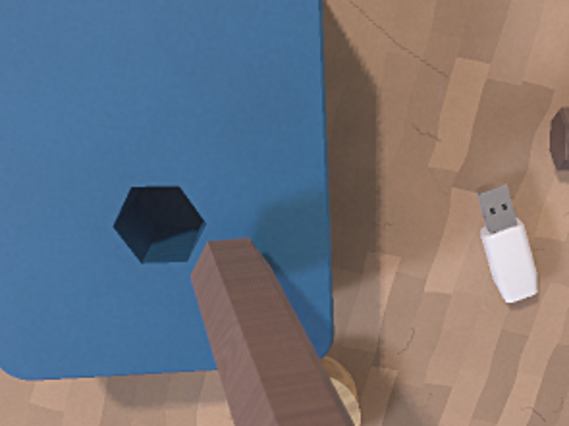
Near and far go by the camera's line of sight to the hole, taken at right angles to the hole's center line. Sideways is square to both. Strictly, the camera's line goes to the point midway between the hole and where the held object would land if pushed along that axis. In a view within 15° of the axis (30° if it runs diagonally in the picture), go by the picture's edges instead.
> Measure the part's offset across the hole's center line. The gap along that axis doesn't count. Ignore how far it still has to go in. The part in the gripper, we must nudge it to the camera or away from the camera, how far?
To the camera, 1.5 mm.

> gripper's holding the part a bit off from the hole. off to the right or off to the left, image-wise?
to the right

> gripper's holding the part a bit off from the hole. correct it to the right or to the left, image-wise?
to the left

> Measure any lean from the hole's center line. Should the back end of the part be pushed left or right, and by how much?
Left, 13°

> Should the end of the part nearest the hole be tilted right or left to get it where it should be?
right
